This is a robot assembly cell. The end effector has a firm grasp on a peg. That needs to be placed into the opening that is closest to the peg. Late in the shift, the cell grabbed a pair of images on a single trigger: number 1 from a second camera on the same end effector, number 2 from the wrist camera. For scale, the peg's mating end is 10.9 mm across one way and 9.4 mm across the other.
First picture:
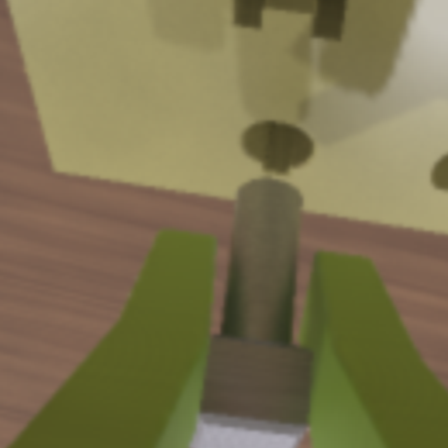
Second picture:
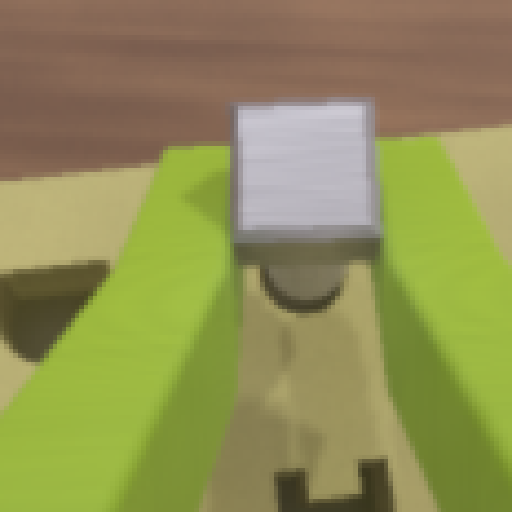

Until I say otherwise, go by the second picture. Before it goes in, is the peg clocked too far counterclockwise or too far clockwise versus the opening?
clockwise

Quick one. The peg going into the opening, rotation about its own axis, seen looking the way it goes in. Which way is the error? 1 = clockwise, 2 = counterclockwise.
1

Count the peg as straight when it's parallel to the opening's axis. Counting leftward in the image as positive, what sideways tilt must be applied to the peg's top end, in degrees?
-5°

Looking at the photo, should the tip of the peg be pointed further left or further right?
It should be pointed further left.
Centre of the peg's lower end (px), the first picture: (269, 196)
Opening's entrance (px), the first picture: (277, 146)
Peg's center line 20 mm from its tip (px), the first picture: (257, 324)
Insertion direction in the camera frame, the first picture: [0.18, -0.86, 0.48]
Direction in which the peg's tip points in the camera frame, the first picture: [0.09, -0.87, 0.48]
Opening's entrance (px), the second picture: (302, 272)
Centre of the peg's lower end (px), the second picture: (307, 260)
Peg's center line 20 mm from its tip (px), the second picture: (305, 214)
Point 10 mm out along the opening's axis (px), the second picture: (309, 252)
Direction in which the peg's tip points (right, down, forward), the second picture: [0.03, 0.29, 0.96]
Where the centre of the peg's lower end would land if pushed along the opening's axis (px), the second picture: (301, 278)
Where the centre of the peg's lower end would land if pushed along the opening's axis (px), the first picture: (280, 143)

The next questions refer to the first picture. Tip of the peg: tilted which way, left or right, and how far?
5° to the left

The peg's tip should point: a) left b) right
b
